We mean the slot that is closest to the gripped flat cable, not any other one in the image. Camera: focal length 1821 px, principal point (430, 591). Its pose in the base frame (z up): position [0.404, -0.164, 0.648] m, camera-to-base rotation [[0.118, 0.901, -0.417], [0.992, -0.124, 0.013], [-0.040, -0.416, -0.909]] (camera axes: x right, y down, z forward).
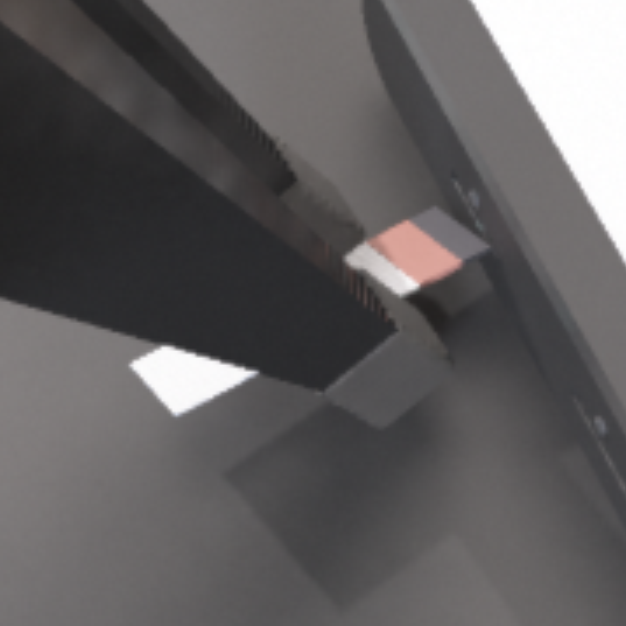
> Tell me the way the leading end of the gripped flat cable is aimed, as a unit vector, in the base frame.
[-0.44, 0.90, -0.05]
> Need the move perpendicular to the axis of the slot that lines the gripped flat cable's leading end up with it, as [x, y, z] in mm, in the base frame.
[0.9, 0.3, 2.2]
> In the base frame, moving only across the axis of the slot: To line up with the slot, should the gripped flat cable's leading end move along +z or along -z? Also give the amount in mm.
+z, 2 mm
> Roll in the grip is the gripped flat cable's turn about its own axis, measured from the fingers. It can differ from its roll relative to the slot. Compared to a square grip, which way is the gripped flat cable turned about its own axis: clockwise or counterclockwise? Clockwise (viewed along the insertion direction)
counterclockwise
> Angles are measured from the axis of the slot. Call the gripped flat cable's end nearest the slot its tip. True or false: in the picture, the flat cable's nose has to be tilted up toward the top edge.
False
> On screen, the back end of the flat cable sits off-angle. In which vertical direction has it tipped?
Down
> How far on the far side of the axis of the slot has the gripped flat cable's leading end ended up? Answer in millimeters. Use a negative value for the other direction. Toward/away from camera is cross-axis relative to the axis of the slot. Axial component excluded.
2
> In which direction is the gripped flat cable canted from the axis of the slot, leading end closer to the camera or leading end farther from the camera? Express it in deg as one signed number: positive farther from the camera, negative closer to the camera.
7
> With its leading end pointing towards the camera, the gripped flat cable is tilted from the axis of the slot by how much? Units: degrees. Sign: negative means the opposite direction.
-7
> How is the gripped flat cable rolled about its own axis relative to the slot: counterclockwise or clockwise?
counterclockwise
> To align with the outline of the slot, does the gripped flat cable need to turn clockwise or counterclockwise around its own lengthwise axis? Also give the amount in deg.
clockwise, 24°
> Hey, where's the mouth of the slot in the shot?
(476, 218)
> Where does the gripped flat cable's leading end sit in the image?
(462, 228)
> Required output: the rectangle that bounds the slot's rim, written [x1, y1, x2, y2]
[452, 170, 501, 267]
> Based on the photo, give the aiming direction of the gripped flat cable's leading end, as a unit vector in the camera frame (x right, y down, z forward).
[0.84, -0.48, 0.24]
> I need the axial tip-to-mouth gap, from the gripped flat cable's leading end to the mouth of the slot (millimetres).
1 mm
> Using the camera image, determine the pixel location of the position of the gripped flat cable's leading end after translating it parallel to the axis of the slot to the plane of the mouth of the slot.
(473, 223)
